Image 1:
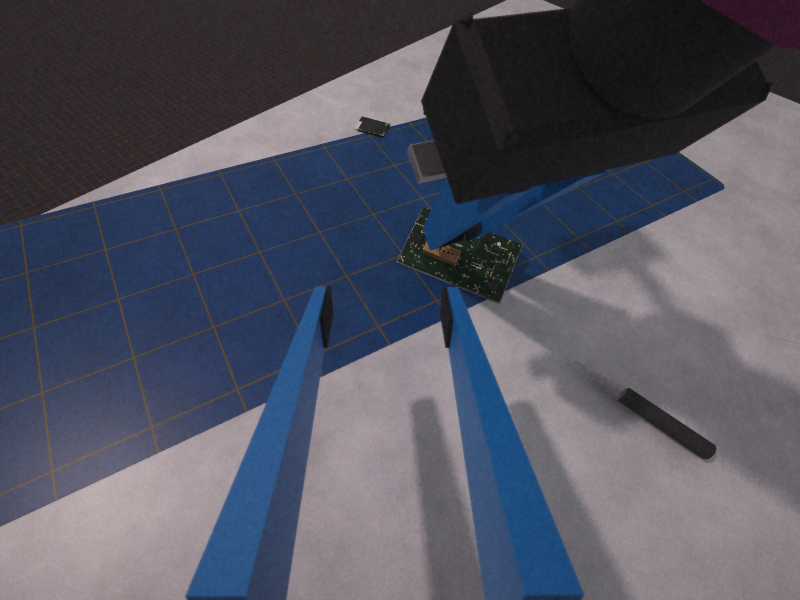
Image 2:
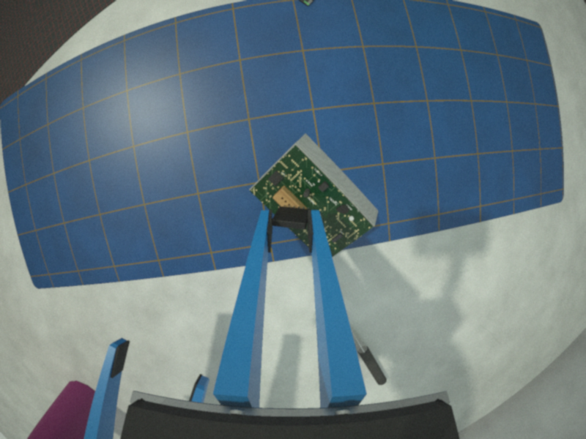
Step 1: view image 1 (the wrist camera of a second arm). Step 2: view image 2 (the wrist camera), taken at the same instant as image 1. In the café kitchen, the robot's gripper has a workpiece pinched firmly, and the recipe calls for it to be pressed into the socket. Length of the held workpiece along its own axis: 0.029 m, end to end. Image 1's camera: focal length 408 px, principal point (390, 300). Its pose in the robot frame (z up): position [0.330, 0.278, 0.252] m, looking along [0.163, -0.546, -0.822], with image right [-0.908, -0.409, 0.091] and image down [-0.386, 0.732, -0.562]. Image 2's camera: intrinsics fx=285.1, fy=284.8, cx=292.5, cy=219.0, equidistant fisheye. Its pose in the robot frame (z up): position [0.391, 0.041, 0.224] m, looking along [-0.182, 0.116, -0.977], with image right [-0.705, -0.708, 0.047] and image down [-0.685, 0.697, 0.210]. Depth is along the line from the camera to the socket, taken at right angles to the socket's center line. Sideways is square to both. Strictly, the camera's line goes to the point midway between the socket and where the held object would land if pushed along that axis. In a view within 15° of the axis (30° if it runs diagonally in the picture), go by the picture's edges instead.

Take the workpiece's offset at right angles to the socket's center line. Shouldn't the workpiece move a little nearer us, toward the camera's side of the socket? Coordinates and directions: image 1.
Yes

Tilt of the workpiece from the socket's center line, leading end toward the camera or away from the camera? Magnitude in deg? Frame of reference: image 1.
0°

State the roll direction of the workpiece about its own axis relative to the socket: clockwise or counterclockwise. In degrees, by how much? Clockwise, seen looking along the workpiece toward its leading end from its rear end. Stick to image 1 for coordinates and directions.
counterclockwise, 43°
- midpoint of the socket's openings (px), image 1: (442, 250)
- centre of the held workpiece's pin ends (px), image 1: (447, 245)
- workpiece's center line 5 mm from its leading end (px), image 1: (447, 243)
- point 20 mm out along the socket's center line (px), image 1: (443, 239)
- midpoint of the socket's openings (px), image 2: (290, 206)
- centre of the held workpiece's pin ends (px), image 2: (296, 206)
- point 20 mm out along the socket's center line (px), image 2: (284, 218)
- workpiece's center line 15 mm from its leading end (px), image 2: (292, 215)
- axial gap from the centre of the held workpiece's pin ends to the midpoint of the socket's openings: 2 mm
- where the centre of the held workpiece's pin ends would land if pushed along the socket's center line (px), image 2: (297, 205)
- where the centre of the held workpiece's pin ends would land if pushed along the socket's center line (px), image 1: (447, 247)
